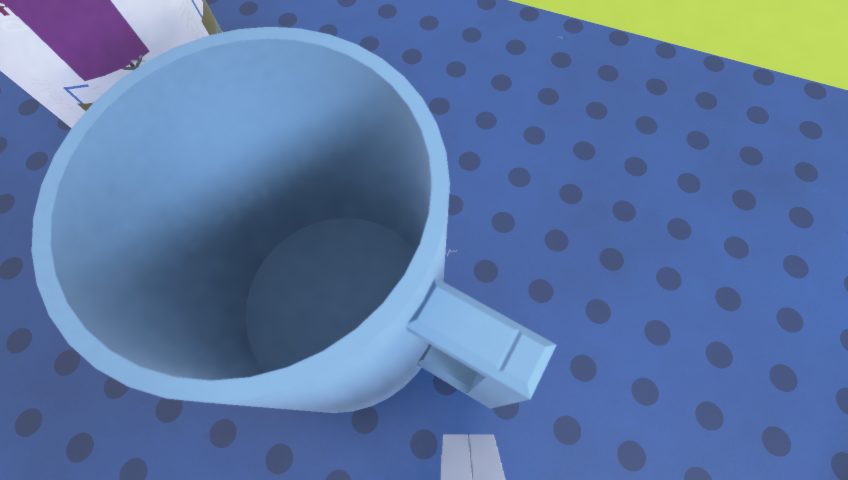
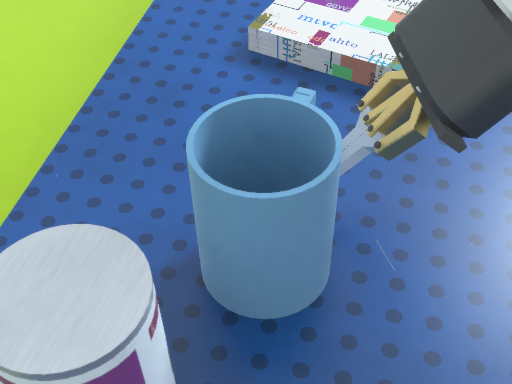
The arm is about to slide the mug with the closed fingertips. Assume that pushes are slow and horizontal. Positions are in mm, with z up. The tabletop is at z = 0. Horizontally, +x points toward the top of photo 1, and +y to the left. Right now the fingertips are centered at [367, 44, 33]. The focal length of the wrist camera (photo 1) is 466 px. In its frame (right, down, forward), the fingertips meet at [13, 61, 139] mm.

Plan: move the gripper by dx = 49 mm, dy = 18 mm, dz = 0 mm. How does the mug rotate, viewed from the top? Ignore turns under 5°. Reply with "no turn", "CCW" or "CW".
CCW

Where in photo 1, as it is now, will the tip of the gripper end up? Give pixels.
[409, 285]

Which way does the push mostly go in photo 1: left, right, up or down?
up

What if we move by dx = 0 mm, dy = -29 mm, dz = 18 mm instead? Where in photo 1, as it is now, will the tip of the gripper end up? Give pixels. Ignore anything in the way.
[581, 449]

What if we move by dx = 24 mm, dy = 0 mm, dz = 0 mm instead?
[465, 364]
